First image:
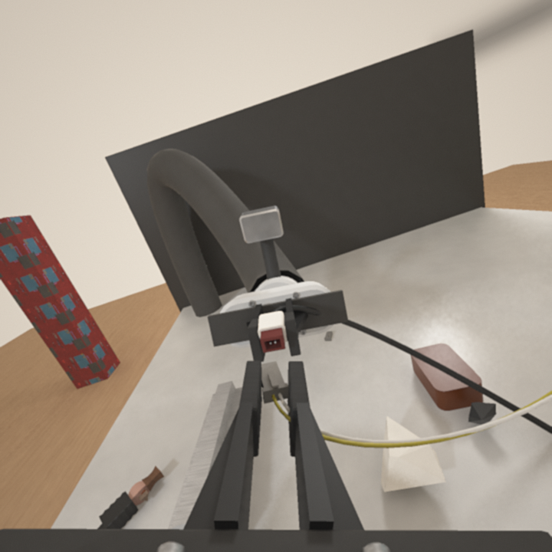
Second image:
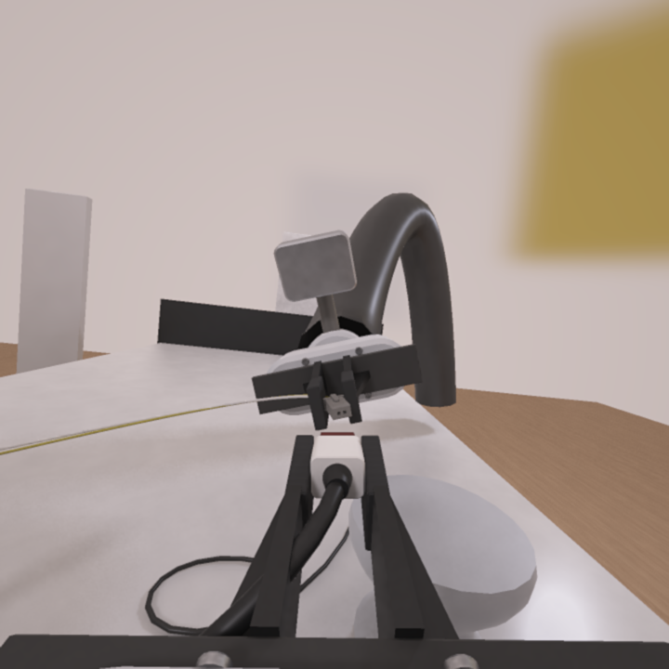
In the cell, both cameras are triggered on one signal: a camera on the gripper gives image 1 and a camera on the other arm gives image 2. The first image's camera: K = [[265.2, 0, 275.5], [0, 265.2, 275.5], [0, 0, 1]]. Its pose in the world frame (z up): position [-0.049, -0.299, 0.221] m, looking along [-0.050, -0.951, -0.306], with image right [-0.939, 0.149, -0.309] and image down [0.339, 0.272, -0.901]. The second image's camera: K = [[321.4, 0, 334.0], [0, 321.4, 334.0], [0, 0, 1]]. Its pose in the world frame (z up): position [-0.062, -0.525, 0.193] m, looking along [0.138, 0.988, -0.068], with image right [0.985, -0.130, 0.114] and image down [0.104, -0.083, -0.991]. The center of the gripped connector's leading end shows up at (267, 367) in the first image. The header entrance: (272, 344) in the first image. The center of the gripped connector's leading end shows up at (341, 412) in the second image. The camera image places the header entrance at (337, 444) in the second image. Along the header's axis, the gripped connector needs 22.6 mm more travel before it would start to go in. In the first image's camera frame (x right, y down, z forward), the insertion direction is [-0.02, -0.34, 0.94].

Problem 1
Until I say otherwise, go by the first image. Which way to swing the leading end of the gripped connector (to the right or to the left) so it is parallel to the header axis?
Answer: right

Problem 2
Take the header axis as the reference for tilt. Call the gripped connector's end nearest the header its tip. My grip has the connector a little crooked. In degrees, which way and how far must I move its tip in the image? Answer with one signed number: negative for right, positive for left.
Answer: -12.0°

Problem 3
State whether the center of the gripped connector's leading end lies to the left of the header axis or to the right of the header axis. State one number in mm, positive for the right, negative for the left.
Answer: -2.7

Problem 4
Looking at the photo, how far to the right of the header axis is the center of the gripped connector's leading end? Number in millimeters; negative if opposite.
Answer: -2.7

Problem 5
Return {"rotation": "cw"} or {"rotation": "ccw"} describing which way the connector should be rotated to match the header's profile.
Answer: {"rotation": "ccw"}

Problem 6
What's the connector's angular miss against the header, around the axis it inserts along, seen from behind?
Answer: 8.4 degrees clockwise

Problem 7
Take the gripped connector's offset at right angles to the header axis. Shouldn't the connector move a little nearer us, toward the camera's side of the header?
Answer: No

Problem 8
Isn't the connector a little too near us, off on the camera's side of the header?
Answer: Yes

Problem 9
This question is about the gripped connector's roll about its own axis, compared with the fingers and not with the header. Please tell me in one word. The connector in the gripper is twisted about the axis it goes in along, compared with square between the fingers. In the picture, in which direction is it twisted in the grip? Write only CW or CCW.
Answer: CCW

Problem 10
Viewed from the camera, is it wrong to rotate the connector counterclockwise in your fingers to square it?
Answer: Yes

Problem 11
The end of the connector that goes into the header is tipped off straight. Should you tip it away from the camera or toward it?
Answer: toward
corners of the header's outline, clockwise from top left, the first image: (263, 341), (279, 338), (281, 347), (266, 350)
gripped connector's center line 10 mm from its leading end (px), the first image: (272, 382)
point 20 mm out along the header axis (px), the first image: (273, 370)
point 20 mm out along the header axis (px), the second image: (337, 425)
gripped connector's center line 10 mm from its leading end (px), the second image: (336, 406)
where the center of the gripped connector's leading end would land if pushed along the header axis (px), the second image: (342, 431)
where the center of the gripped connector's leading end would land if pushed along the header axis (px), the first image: (267, 337)

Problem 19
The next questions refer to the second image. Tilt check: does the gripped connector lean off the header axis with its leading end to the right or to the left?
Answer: right

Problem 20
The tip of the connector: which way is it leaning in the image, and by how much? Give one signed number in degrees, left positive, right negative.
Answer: -12.4°
